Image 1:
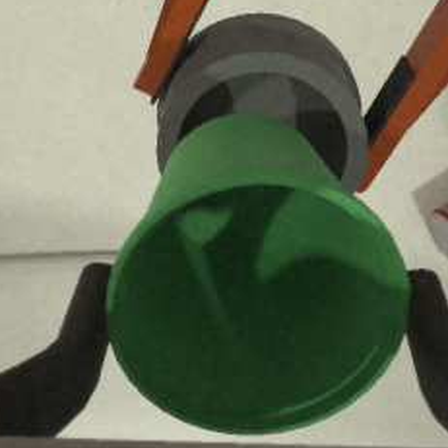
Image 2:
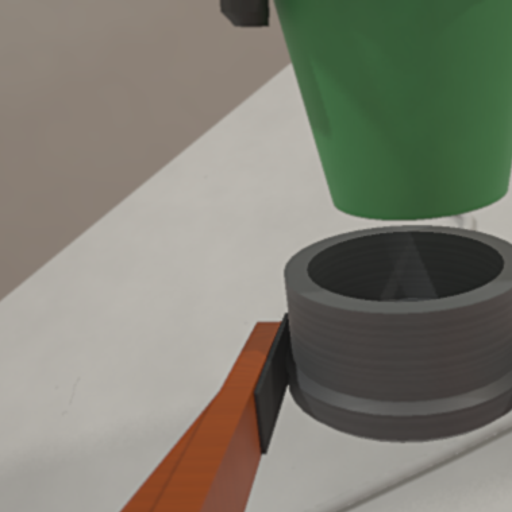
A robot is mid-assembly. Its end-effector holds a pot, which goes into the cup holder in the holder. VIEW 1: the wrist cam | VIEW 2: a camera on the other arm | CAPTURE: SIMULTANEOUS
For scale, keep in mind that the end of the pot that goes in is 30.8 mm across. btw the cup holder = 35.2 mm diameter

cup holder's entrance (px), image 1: (262, 151)
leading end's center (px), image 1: (243, 187)
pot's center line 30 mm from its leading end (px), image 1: (255, 284)
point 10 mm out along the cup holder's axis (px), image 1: (264, 175)
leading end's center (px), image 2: (419, 192)
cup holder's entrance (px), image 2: (405, 262)
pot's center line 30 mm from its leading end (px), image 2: (406, 6)
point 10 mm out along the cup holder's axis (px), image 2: (403, 208)
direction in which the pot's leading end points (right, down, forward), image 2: [0.09, 0.89, 0.45]
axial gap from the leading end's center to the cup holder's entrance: 11.8 mm
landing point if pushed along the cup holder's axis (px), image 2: (421, 255)
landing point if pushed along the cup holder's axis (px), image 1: (242, 158)
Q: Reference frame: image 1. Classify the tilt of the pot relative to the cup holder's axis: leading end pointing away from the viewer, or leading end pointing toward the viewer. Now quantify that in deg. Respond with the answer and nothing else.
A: 0°
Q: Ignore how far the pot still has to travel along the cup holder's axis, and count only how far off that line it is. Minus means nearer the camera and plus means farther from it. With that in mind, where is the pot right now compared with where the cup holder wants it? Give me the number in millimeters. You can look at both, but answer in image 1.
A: +1.3 mm
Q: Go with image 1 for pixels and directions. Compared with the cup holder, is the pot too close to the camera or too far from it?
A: Too far
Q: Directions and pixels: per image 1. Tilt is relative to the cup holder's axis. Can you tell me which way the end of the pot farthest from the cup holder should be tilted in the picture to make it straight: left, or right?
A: Left
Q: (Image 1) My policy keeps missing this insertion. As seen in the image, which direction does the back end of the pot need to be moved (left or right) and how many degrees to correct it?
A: Left, 3 degrees
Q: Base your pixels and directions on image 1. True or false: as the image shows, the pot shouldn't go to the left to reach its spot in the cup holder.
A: True
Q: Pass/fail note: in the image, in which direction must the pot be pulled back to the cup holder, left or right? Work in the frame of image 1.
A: Right
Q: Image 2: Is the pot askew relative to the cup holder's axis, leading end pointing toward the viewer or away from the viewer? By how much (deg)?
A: away, 1°
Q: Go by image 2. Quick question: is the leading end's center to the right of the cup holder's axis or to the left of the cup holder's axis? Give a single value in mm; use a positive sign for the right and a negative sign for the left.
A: 2.9
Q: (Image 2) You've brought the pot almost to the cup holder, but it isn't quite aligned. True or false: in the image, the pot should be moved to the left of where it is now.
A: True
